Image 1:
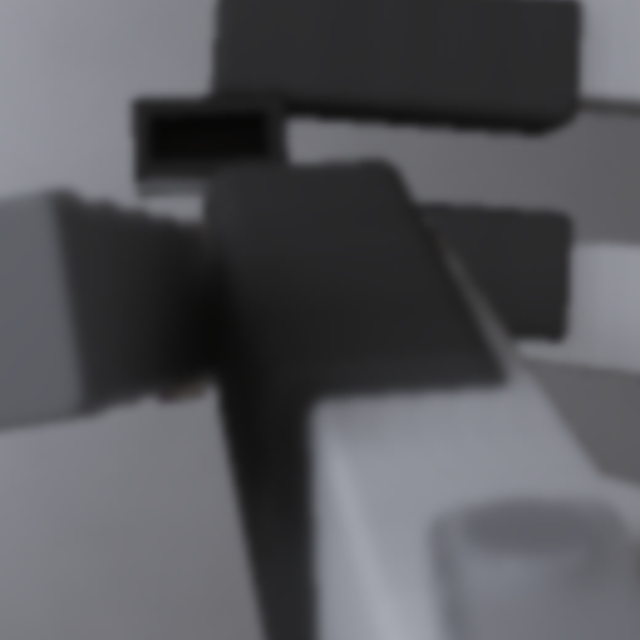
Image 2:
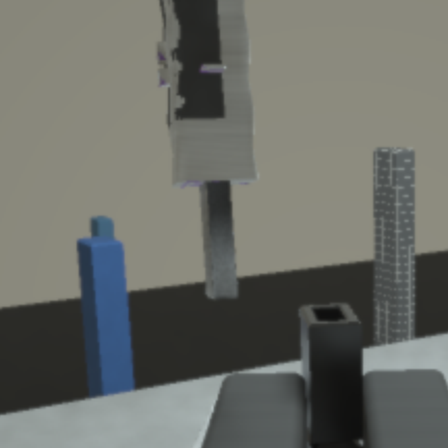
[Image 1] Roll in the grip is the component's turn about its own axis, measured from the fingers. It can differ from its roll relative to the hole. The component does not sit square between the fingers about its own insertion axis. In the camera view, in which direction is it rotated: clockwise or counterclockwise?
Counterclockwise

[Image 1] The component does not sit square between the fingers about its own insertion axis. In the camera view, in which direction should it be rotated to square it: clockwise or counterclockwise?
Clockwise

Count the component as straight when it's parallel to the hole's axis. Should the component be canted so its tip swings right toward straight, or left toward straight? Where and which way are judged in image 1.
Left

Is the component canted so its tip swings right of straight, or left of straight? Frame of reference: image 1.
Right

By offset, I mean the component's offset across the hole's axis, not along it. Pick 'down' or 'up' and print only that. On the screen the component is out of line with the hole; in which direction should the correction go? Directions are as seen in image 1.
up

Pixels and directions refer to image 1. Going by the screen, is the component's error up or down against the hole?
The error is down on the screen.

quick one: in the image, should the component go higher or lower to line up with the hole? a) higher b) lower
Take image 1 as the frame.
a

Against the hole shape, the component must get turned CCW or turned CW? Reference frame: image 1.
CW
